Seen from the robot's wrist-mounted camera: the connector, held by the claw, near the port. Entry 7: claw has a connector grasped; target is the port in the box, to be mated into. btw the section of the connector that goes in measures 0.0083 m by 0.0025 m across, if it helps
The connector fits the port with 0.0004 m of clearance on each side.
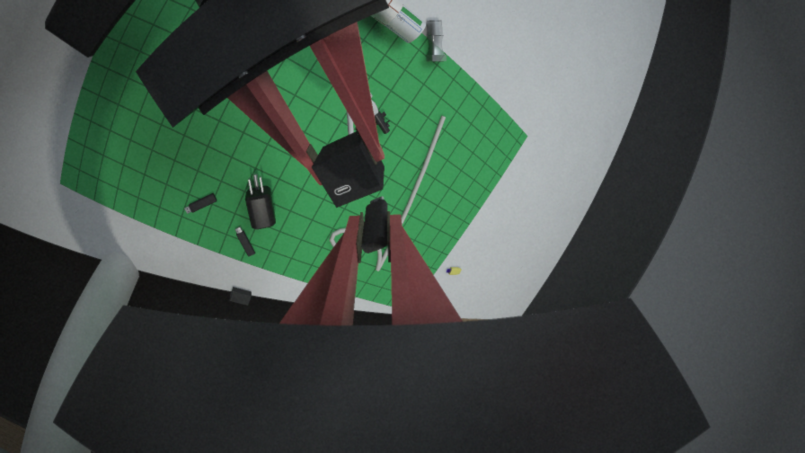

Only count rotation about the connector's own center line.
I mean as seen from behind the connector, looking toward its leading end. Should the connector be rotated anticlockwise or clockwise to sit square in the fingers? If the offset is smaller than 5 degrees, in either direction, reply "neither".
clockwise
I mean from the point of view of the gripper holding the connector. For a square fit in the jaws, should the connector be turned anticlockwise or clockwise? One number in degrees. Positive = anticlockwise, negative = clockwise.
-23
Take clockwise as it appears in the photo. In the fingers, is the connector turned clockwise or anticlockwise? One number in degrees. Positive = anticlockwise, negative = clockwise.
23
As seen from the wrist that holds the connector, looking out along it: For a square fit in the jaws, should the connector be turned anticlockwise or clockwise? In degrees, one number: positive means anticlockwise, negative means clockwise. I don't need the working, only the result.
-23
